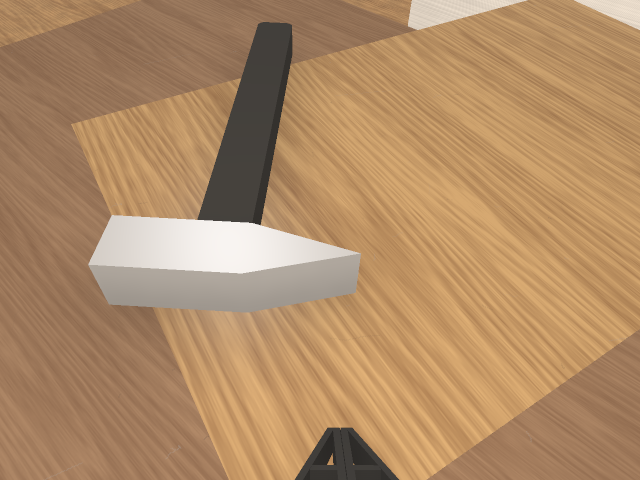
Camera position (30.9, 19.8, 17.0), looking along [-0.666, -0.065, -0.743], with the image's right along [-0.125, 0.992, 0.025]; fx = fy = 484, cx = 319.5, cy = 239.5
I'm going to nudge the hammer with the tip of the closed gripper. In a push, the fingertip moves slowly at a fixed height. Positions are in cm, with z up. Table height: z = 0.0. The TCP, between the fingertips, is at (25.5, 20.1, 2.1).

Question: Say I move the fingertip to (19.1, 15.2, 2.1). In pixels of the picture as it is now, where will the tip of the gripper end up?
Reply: (232, 259)

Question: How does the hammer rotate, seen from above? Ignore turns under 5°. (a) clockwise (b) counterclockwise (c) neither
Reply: c
